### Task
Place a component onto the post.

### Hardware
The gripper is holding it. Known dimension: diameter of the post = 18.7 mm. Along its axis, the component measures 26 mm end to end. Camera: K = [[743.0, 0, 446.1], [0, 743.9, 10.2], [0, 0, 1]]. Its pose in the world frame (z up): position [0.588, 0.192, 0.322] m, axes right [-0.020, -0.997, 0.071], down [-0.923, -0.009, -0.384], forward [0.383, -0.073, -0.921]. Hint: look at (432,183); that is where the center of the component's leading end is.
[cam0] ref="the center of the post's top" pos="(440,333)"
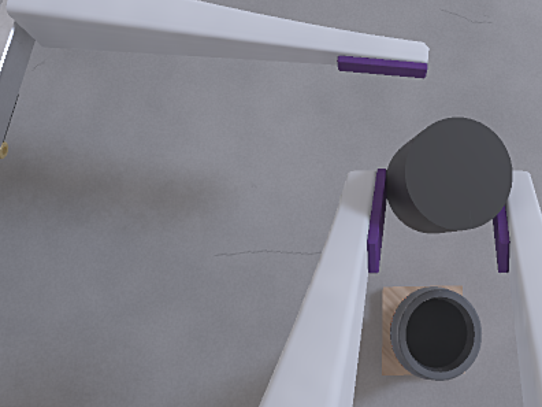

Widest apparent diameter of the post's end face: 92 px
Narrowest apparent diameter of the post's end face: 84 px
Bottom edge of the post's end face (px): (440,381)
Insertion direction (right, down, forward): [-0.07, 0.38, 0.92]
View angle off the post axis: 4 deg
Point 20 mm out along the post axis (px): (446,335)
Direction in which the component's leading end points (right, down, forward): [-0.23, 0.30, 0.92]
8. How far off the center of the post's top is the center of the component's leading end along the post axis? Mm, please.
Unclear from nearly end-on: probably 0 to 14 mm. A side view would settle it.
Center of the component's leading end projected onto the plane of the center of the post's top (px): (431,186)
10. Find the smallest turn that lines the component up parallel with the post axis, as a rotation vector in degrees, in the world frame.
[-9, 5, 0]
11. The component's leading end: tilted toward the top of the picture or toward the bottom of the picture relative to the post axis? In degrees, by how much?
4 deg up
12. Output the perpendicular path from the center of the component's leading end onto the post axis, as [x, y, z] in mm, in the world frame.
[-32.1, -1.6, 0.0]
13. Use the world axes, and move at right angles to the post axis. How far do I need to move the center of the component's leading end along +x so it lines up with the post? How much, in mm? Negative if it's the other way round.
-32.1
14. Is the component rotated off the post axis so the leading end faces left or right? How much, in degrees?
9 deg left
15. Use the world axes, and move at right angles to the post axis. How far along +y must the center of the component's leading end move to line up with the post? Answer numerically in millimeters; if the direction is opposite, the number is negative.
-1.6
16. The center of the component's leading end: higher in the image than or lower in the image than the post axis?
Higher
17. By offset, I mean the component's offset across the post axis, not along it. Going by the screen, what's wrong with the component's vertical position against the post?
It's high
